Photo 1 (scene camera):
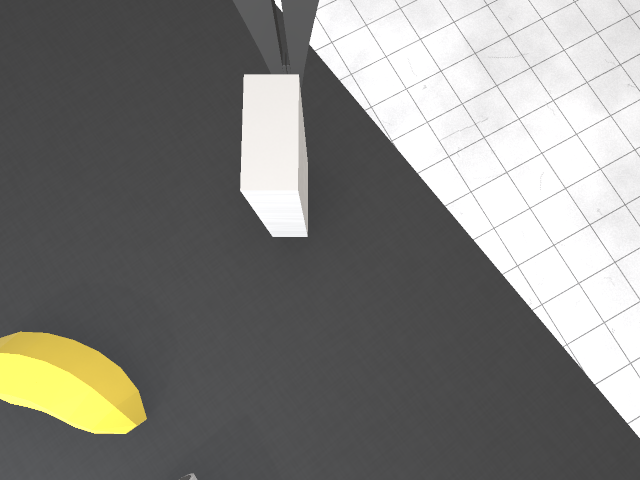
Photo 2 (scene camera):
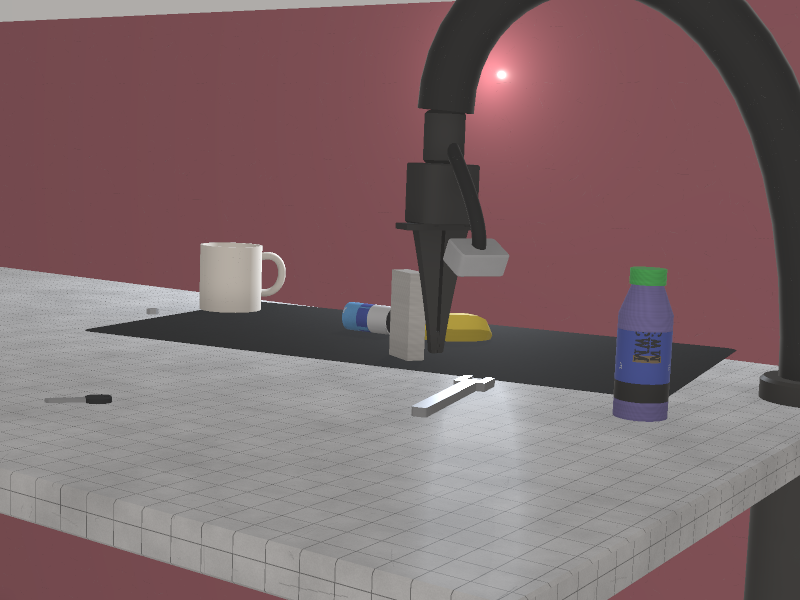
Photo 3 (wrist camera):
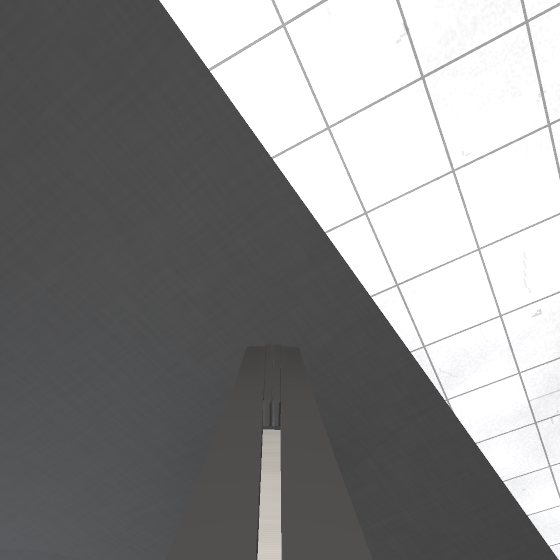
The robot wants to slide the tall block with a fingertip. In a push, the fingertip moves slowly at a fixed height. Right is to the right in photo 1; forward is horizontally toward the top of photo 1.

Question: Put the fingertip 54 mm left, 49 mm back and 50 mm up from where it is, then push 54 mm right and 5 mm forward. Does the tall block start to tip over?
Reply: Yes.
